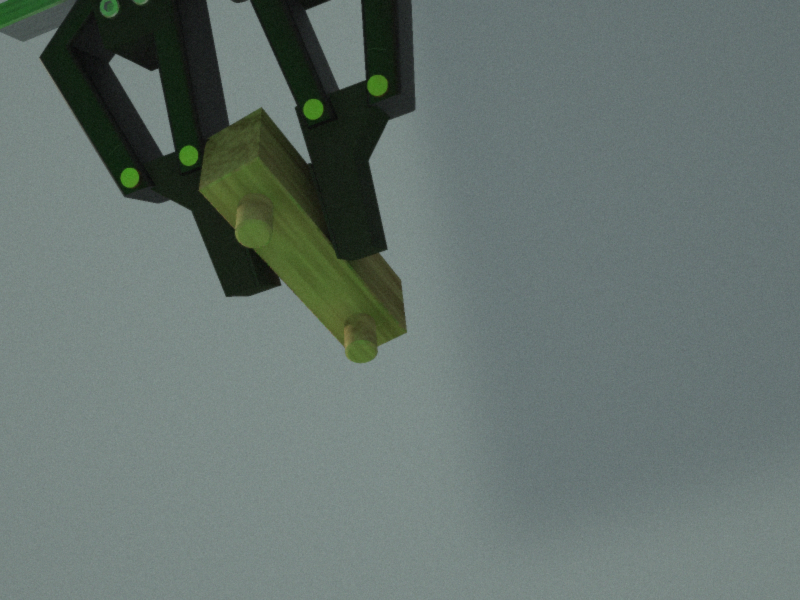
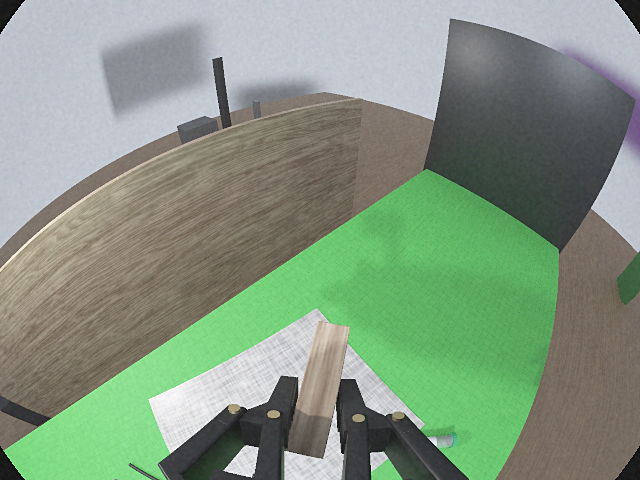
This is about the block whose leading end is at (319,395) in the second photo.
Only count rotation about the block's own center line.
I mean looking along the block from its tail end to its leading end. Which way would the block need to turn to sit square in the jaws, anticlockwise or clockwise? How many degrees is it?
anticlockwise, 10°
